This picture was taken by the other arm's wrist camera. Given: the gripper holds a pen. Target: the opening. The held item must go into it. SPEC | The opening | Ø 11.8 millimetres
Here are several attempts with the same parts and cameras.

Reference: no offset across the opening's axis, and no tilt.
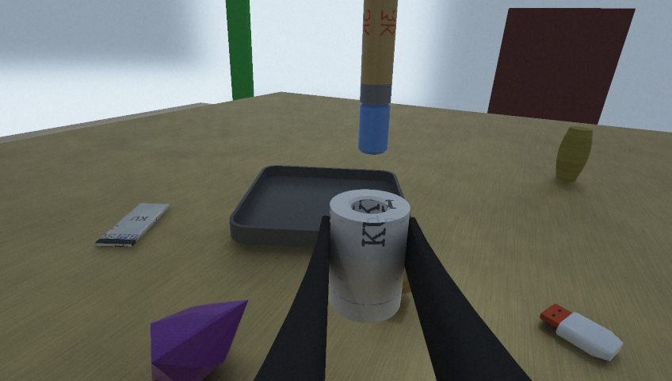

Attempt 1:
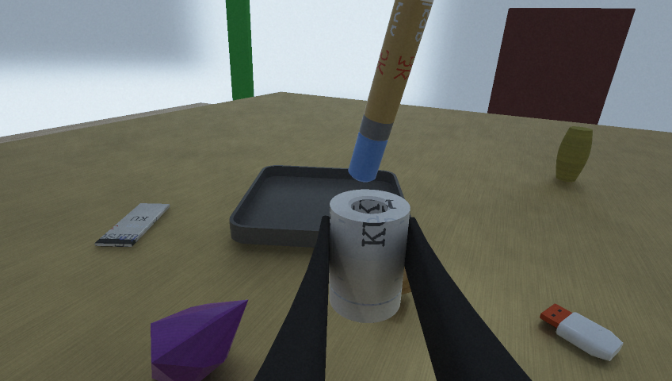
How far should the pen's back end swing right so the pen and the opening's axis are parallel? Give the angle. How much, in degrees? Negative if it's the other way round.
-13
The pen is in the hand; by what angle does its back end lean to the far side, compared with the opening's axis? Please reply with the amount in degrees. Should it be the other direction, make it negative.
-10
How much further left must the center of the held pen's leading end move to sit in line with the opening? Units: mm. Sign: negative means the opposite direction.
-3.0
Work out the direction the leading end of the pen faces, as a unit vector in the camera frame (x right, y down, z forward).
[-0.21, 0.81, 0.55]

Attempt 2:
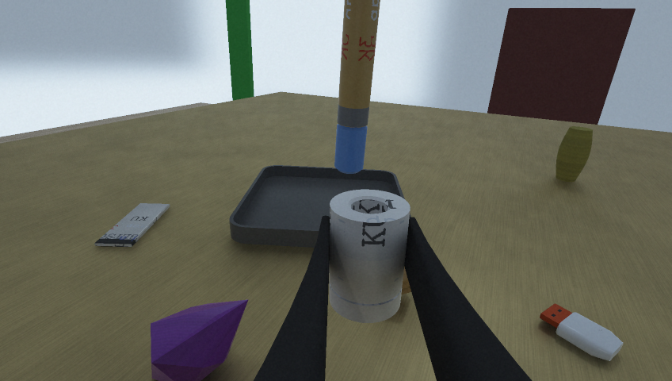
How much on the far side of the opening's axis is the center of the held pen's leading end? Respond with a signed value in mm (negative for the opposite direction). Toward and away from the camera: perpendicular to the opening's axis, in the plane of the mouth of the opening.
-1.2
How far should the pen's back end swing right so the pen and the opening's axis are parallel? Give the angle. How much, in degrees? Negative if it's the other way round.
-3
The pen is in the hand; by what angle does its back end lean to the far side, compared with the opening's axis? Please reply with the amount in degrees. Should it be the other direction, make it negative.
-5
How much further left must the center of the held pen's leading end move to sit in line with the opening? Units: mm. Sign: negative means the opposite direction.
-6.9
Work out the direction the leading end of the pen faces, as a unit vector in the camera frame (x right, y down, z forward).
[-0.05, 0.88, 0.47]
